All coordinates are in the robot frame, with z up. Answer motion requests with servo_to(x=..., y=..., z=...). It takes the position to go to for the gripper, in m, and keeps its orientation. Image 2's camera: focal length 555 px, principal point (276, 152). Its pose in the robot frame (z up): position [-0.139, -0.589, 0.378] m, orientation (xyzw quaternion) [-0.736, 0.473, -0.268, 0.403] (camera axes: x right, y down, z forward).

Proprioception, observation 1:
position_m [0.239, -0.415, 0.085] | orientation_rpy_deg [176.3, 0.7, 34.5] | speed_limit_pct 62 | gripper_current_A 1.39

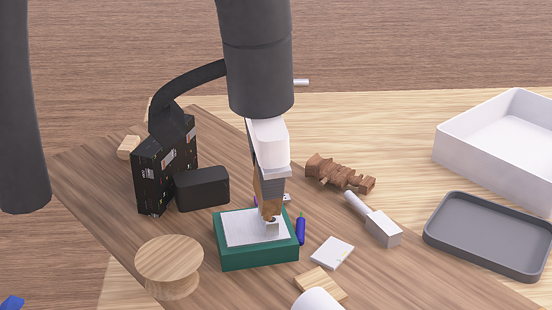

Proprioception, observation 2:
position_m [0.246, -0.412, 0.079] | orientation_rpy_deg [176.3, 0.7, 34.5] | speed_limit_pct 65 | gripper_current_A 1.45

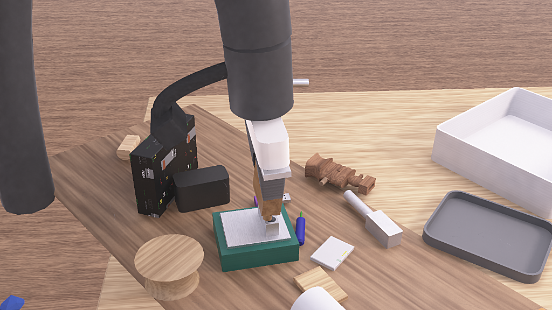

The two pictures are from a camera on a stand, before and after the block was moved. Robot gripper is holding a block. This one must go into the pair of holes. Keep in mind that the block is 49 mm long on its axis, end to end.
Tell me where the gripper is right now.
[0.246, -0.412, 0.079]
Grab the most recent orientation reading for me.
[176.3, 0.7, 34.5]
